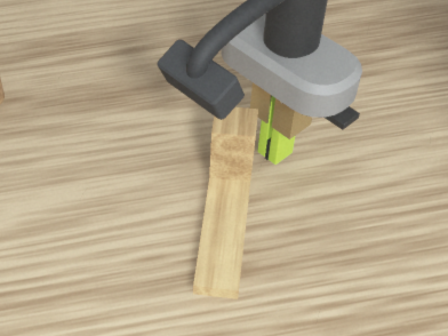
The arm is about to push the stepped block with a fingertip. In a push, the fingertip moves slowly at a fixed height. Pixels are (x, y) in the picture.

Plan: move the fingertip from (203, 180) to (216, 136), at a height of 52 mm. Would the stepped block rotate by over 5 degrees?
Yes
